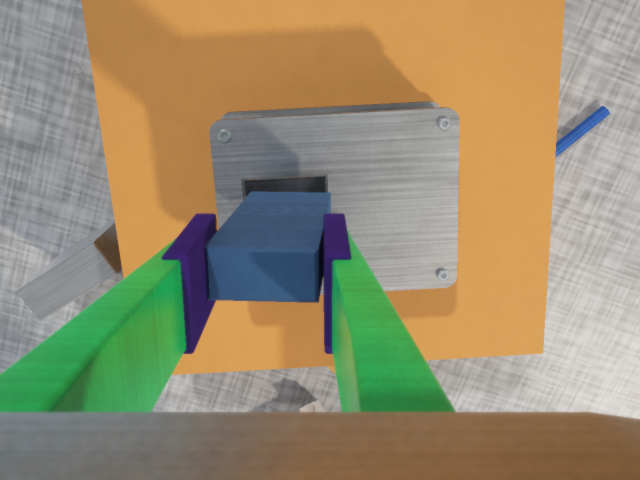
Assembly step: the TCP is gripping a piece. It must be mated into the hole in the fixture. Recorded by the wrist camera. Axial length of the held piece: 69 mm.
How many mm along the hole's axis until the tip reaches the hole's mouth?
Hard to tell from nearly end-on: about 2 to 26 mm. A look from the side would settle it.

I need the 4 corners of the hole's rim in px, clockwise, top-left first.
(243, 181), (325, 176), (327, 218), (247, 222)

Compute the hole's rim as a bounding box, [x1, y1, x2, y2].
[243, 176, 327, 222]

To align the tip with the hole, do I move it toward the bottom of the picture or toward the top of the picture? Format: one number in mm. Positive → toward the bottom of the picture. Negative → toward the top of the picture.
-1.7

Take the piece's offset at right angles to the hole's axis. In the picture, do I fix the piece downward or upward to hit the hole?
Fix it upward in the picture.

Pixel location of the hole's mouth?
(285, 199)

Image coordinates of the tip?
(291, 211)

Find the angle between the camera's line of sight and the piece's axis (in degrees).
14.7

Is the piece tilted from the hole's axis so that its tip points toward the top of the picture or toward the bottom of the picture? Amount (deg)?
0.9 degrees down

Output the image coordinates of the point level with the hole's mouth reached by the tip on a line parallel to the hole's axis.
(291, 204)

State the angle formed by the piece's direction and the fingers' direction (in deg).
3.6

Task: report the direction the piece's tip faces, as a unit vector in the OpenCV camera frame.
[0.06, -0.27, 0.96]

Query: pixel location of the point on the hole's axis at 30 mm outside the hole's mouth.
(283, 221)

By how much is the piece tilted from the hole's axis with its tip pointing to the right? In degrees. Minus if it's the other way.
+5.1

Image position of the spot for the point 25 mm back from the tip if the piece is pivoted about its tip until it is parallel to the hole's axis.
(290, 230)
